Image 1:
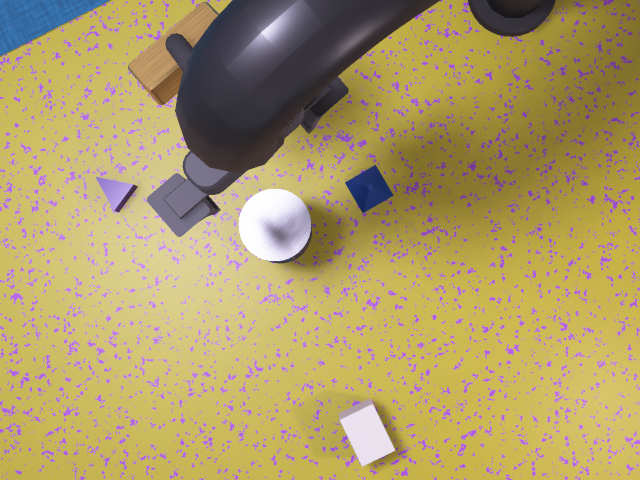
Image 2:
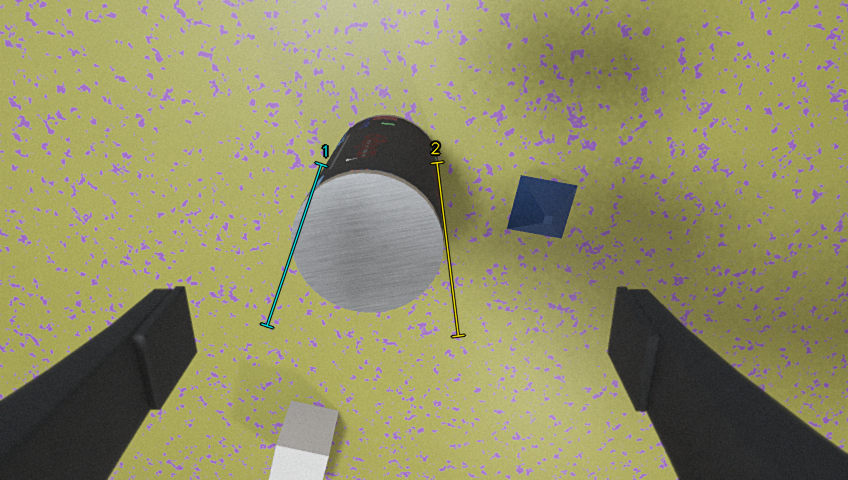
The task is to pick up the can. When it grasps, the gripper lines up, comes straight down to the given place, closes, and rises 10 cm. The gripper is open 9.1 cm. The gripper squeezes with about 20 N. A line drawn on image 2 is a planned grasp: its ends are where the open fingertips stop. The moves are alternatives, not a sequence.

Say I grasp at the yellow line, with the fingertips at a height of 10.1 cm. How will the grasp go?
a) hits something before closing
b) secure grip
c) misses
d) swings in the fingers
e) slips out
e

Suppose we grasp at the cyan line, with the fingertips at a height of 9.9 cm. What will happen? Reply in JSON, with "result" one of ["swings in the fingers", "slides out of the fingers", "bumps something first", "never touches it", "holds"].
{"result": "bumps something first"}
